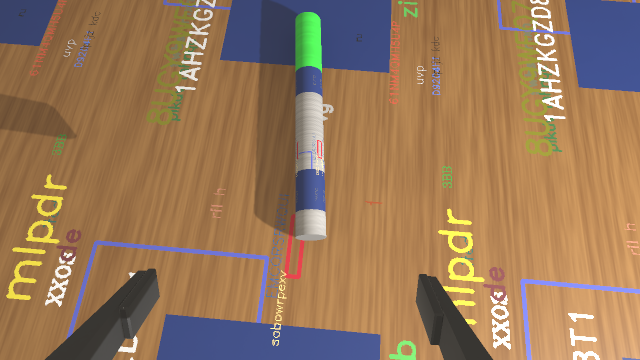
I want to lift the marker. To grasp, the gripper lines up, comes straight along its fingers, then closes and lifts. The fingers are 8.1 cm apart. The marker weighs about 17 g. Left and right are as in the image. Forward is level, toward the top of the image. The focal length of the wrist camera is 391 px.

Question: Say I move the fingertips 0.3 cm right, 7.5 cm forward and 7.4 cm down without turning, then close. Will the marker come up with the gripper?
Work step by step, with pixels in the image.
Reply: Open fingertips: (233, 156) and (378, 159)
Their height above the table: 0.8 cm
Way in: clear.
The fingers overlap it by 1.4 cm from their tips.
Width at the pads: 1.5 cm
Once gripped, the pads press on it head-on.
Weight: about 17 g
Center of mass: (309, 117)
The pads can hold that.
Answer: Yes.

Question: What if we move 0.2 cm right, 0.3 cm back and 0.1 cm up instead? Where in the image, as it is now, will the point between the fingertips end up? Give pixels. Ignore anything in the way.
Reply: (294, 294)

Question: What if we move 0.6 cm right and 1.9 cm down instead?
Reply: (308, 289)

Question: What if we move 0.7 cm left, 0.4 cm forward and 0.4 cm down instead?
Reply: (267, 272)

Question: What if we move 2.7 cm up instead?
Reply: (279, 275)

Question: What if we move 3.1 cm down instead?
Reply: (293, 292)

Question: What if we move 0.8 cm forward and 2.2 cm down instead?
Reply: (292, 268)
